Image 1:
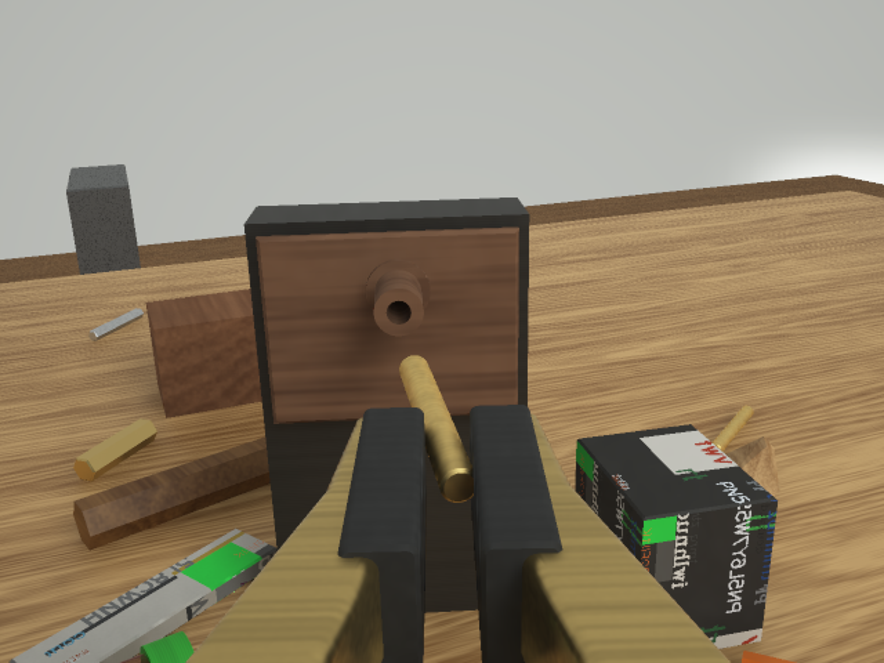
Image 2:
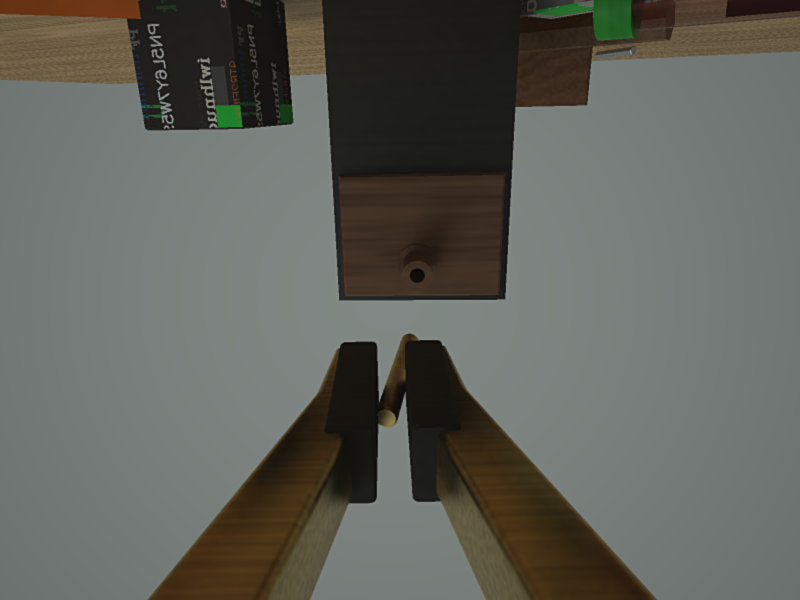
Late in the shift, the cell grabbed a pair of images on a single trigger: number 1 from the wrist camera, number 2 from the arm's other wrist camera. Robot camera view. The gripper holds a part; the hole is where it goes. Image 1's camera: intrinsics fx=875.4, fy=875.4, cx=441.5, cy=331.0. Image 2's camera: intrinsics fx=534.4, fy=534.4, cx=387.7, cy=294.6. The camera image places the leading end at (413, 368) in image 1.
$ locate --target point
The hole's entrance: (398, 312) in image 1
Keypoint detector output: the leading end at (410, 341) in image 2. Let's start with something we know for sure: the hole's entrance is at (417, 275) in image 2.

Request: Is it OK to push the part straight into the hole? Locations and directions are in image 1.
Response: No. Tilt the part's back end 7° left, pivoting on its leading end. Shift the part 2 mm left and 5 mm away from the camera. Then guide it straight in.
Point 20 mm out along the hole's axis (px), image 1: (400, 347)
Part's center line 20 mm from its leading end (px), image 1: (434, 423)
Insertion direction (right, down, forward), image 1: [-0.06, -0.34, 0.94]
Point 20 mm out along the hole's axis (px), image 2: (417, 295)
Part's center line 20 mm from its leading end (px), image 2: (399, 376)
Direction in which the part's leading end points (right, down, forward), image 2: [0.17, -0.33, 0.93]
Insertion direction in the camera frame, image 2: [0.05, -0.33, 0.94]
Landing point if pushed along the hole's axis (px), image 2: (411, 289)
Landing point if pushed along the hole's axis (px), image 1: (408, 290)
